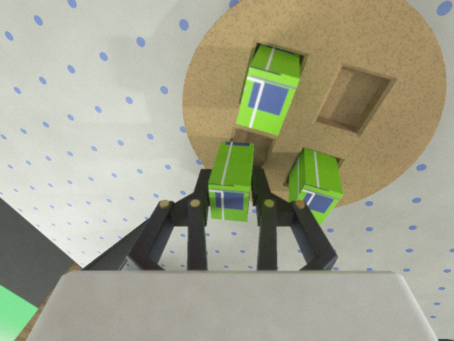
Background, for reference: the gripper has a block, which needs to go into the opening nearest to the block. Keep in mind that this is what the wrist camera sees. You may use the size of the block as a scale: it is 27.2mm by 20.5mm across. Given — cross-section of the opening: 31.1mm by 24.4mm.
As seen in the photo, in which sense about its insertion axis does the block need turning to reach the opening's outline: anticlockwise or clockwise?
clockwise

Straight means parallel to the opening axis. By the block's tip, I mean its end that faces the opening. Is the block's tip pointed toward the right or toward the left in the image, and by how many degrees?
Toward the left, 5°

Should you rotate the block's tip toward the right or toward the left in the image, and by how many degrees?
Toward the right, 5°

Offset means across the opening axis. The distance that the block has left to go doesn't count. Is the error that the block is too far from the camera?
Yes

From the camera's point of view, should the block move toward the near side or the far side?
Toward the near side.

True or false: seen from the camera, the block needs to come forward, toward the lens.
True

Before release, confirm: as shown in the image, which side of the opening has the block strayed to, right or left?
Left

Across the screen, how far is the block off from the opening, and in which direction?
5.9 mm to the left

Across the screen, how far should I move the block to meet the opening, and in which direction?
5.9 mm to the right
